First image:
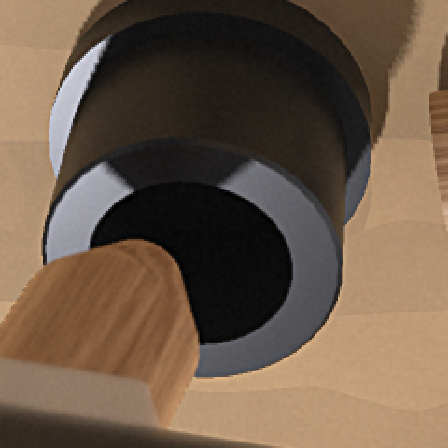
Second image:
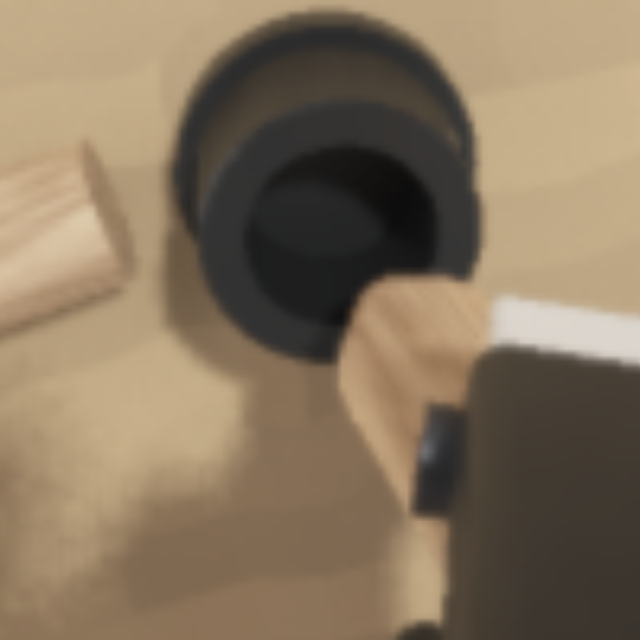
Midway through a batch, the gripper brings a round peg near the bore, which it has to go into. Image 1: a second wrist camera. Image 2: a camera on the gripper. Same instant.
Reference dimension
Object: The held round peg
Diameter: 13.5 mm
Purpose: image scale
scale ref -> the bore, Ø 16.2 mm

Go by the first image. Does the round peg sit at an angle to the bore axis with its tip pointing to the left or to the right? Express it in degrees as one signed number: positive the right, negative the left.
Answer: 12
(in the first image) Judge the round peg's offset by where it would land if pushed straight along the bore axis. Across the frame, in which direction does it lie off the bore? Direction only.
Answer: left
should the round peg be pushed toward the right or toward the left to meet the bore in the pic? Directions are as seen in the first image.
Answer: toward the right
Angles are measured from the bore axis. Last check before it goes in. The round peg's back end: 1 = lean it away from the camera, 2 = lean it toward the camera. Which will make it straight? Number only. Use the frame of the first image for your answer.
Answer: 1
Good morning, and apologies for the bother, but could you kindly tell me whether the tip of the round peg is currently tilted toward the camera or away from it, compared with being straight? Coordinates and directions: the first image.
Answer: Away
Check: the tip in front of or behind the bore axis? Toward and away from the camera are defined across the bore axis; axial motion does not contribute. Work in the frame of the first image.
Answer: in front
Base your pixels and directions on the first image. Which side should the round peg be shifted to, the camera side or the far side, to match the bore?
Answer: The far side, 3.7 mm.
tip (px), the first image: [142, 274]
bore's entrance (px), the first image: [189, 265]
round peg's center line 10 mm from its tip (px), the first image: [99, 348]
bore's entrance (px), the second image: [343, 237]
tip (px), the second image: [391, 312]
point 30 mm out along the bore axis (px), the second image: [379, 405]
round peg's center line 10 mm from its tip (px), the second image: [431, 370]
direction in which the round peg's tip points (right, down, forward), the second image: [-0.40, -0.32, 0.86]
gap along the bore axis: 0.0069 m
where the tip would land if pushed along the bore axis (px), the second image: [382, 277]
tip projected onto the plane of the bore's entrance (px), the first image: [152, 220]
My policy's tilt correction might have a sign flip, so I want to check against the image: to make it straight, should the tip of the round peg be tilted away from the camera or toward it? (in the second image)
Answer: The tip should be tilted away from the camera.
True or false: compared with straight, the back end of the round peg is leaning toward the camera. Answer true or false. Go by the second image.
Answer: false
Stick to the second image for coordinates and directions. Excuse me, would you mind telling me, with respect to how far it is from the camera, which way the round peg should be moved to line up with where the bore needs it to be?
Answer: Nearer the camera
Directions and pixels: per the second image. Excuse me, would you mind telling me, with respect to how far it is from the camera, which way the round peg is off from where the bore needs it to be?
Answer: Too far from the camera
